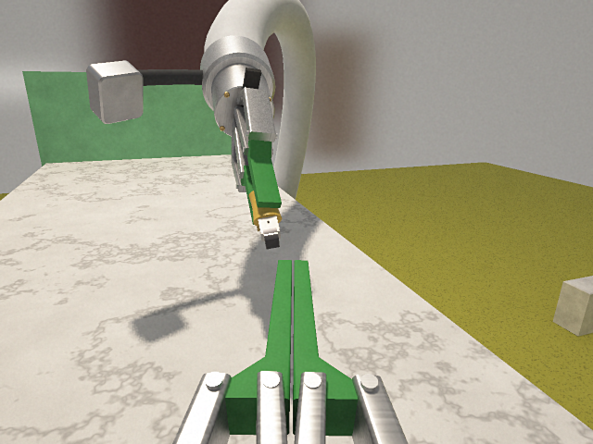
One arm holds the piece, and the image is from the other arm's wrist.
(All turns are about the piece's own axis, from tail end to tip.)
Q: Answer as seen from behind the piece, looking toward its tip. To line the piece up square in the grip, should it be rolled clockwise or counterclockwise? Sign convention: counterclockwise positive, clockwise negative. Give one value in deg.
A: 17
